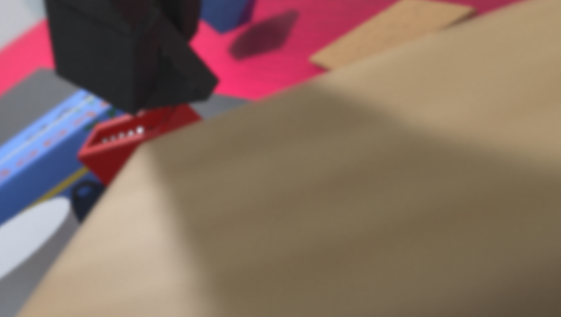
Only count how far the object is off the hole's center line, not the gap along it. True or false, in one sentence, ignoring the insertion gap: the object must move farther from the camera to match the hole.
True, it must move farther from the camera.
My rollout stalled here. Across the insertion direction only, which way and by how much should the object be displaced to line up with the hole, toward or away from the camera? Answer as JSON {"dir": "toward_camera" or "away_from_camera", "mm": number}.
{"dir": "away_from_camera", "mm": 8}
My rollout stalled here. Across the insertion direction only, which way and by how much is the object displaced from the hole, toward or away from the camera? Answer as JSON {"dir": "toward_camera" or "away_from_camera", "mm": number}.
{"dir": "toward_camera", "mm": 8}
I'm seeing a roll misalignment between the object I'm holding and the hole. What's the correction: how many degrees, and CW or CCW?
7.1° CCW
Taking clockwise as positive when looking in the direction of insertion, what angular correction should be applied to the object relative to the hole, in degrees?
-7.1°
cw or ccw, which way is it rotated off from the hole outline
cw
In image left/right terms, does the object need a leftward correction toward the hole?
Yes
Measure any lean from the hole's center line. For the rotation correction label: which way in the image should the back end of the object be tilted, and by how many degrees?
Left, 1.6°
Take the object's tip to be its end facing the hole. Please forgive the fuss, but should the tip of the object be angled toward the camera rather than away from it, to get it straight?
Yes
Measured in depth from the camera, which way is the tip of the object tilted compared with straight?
Away from the camera
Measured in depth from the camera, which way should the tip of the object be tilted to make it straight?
Toward the camera
